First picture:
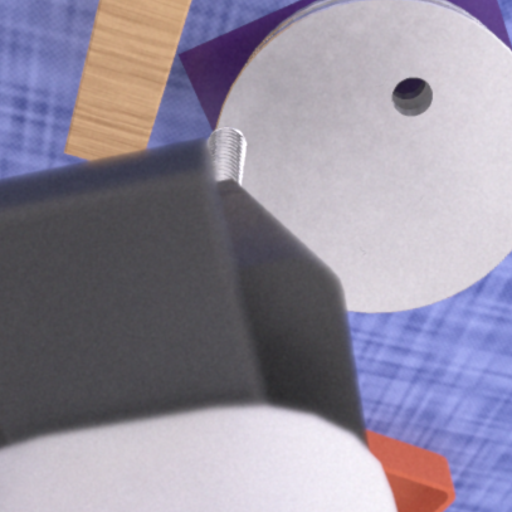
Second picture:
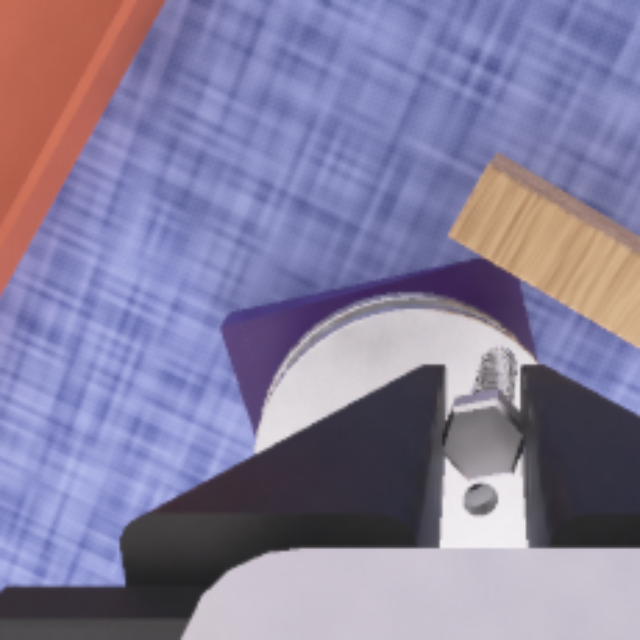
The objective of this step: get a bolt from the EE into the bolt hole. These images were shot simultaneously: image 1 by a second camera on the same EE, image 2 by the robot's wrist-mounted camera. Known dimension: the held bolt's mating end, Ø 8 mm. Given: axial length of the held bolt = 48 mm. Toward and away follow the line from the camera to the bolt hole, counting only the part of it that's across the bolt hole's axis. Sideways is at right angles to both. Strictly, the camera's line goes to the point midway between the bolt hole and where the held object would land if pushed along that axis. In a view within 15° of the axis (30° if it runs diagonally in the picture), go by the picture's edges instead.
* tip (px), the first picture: (227, 142)
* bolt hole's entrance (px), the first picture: (412, 97)
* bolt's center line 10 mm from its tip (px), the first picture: (222, 168)
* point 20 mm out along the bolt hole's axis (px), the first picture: (420, 120)
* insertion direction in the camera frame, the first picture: [0.17, -0.39, 0.91]
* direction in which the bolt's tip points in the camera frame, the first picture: [0.11, -0.60, 0.79]
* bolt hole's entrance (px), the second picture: (480, 499)
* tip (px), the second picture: (499, 364)
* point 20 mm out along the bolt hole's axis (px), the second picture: (496, 537)
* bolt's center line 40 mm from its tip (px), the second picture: (485, 427)
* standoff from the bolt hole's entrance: 18.7 mm
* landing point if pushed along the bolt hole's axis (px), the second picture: (483, 344)
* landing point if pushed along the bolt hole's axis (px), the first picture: (238, 119)
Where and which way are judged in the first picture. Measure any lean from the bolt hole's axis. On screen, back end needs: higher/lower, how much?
Higher, 14°
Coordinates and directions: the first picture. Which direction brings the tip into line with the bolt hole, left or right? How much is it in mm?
right, 37.2 mm
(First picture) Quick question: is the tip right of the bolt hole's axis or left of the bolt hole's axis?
left
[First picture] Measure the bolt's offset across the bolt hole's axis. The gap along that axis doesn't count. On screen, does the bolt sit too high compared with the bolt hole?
No
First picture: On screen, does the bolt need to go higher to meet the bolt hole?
Yes
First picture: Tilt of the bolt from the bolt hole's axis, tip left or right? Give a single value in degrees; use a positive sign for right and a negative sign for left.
-3
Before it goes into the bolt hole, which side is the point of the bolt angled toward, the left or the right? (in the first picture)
It's angled toward the left.
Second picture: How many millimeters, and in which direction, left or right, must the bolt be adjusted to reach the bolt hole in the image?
17.7 mm, left
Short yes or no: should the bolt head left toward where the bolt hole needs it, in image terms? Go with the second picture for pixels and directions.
Yes
